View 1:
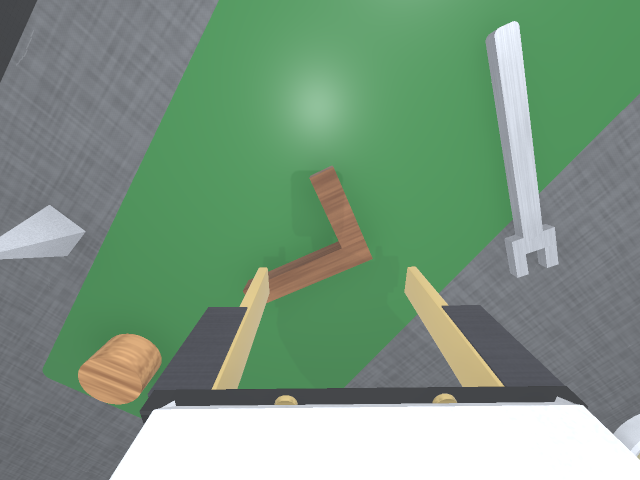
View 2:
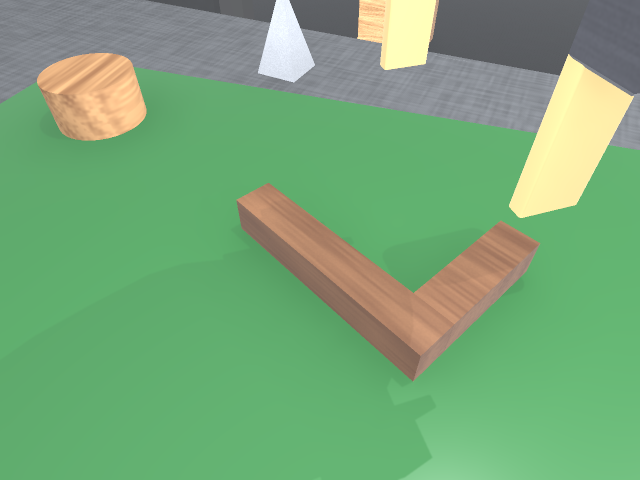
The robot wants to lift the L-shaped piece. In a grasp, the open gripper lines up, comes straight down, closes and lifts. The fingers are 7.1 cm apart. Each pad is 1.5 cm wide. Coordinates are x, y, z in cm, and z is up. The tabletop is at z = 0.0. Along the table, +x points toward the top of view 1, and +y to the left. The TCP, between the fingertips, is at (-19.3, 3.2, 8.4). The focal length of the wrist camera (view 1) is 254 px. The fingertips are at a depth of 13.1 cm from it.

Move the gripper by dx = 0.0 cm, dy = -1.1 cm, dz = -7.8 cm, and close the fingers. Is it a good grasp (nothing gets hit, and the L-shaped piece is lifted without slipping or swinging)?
Yes.
